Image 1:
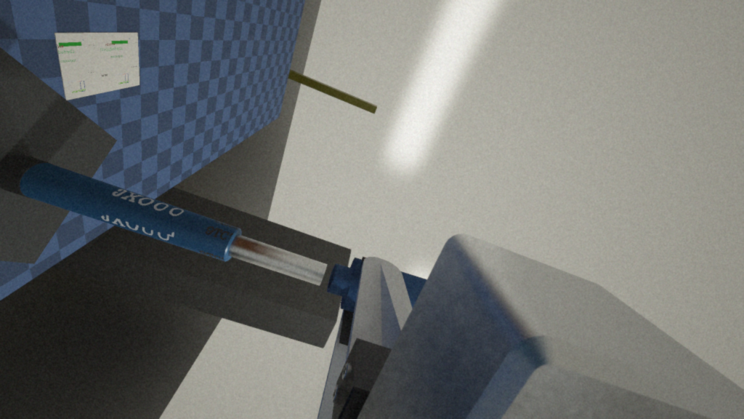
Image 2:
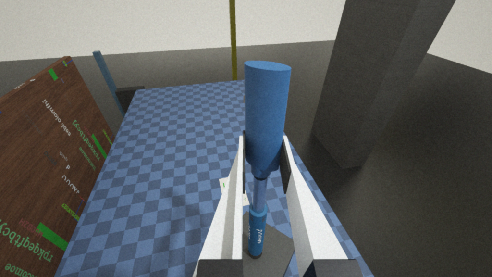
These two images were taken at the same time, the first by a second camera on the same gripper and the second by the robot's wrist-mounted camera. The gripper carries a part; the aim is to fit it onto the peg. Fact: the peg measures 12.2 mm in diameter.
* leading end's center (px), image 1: (331, 277)
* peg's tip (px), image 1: (323, 274)
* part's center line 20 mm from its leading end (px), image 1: (364, 287)
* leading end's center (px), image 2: (261, 170)
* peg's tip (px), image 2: (260, 174)
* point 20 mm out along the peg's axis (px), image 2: (262, 157)
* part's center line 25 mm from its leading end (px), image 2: (262, 146)
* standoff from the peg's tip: 0.49 cm
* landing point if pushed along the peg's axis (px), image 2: (260, 174)
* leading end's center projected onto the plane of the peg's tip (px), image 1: (323, 274)
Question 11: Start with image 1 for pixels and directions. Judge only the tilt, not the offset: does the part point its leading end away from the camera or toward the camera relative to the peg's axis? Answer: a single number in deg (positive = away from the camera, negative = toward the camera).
-3
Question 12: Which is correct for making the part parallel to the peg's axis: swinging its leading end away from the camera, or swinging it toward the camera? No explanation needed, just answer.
away
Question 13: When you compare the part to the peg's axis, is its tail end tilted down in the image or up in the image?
up
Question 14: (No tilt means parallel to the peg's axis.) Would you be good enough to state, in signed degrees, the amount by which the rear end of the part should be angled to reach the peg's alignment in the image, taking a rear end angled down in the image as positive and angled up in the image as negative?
+2°
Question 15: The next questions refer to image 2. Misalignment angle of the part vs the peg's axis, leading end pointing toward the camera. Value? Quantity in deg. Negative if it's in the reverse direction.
4
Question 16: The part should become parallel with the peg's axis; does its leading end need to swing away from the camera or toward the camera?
away
